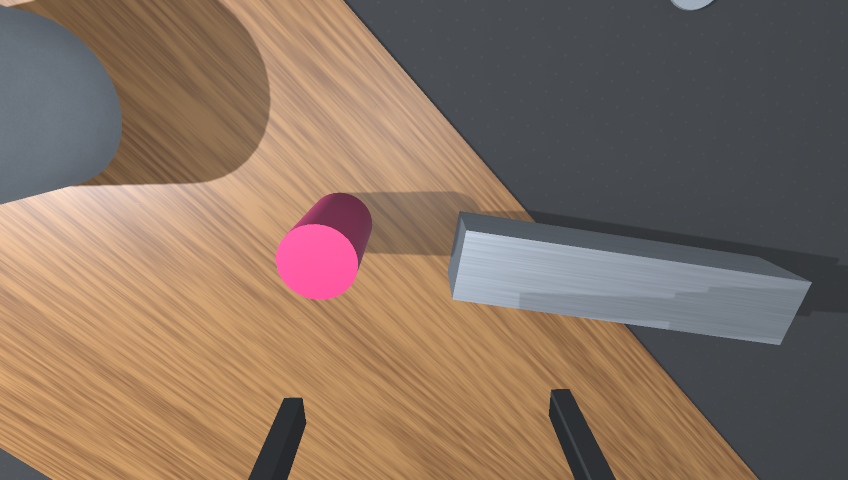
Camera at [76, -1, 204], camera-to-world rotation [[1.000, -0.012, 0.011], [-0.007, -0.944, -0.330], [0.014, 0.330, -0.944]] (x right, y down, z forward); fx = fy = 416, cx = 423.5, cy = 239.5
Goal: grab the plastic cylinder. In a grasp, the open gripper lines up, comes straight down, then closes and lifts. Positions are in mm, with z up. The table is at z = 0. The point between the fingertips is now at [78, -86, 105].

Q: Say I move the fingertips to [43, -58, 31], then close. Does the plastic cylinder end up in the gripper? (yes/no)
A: yes

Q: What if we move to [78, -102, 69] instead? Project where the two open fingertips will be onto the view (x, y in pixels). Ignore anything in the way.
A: [333, 376] and [517, 370]

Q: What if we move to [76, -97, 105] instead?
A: [303, 440] and [541, 432]

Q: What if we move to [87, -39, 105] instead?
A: [322, 256] and [603, 247]

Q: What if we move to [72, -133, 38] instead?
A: [338, 388] and [486, 383]

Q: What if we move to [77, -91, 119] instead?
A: [290, 461] and [560, 453]

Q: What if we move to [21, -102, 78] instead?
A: [171, 391] and [367, 385]

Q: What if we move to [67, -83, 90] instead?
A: [282, 367] and [501, 360]
